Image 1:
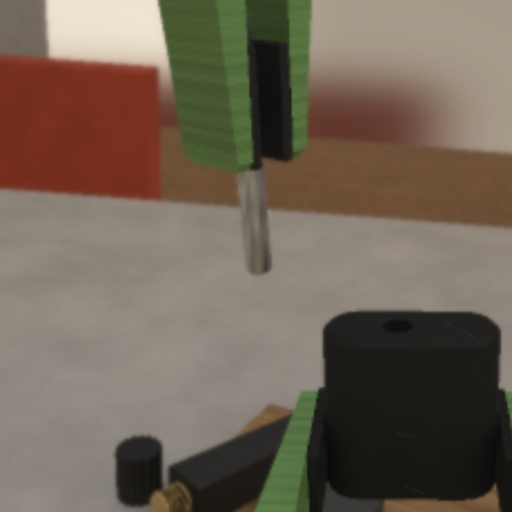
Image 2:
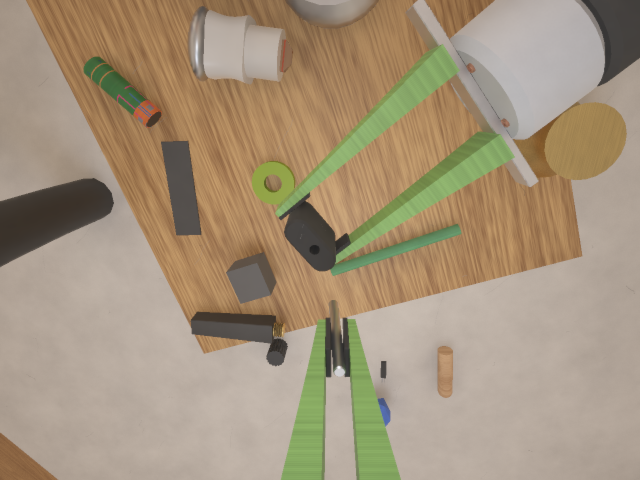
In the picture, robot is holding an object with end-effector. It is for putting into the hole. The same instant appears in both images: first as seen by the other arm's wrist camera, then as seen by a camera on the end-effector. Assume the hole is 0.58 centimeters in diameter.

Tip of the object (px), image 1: (259, 270)
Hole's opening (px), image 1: (397, 326)
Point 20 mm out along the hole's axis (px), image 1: (397, 229)
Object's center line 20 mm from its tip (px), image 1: (250, 177)
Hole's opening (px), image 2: (314, 249)
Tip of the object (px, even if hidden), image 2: (333, 303)
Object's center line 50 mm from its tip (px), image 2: (339, 369)
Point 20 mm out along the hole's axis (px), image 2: (312, 266)
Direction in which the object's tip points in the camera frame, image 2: [-0.01, -0.36, 0.93]
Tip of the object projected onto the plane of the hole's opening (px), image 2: (333, 296)
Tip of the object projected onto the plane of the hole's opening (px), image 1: (261, 303)
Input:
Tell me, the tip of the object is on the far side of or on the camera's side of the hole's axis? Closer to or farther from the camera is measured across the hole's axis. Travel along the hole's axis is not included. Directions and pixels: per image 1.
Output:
Far side
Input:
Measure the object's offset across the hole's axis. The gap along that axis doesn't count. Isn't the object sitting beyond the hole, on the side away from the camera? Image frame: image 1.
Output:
Yes
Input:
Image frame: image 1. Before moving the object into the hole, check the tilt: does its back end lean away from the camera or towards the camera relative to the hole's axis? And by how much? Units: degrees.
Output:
Towards, 1.8°
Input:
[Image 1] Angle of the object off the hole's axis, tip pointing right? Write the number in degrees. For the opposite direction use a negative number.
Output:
1.7
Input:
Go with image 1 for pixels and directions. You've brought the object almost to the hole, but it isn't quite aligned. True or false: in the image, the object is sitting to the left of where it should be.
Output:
True
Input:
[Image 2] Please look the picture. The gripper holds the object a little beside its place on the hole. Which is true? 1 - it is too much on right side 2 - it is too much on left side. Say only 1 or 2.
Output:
1
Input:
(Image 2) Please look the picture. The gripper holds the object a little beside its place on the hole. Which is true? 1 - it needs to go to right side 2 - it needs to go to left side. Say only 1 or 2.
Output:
2
